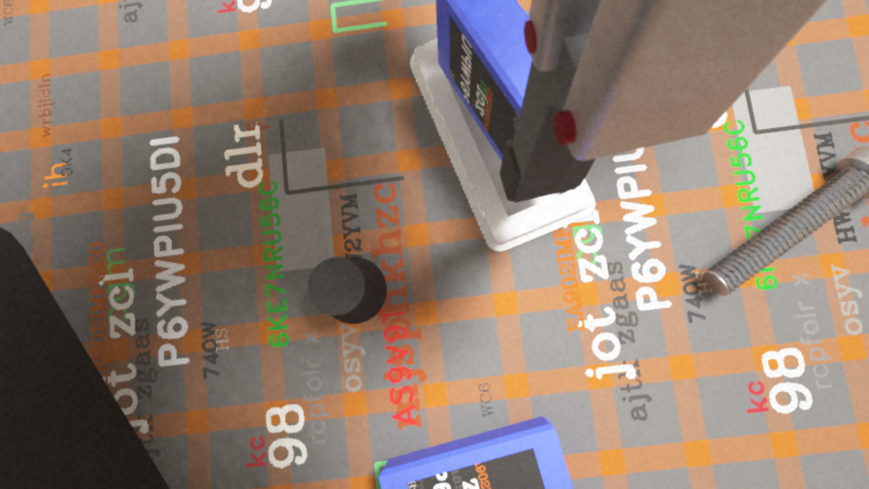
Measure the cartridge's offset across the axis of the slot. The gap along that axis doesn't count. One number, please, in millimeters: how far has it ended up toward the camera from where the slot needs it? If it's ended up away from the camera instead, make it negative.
+2.9 mm
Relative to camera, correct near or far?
Far
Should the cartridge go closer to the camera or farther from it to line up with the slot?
Farther
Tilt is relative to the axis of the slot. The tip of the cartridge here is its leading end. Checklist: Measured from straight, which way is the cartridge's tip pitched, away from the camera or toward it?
The tip is pitched 9.8° toward the camera.
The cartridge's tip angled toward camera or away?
toward
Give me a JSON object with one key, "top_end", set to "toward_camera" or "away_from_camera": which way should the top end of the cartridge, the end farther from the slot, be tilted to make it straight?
{"top_end": "toward_camera"}
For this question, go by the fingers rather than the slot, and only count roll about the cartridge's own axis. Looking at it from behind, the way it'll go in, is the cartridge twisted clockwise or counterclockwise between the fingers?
counterclockwise
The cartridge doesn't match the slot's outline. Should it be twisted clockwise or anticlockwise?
clockwise
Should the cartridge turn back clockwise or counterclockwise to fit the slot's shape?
clockwise
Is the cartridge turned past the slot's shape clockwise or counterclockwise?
counterclockwise
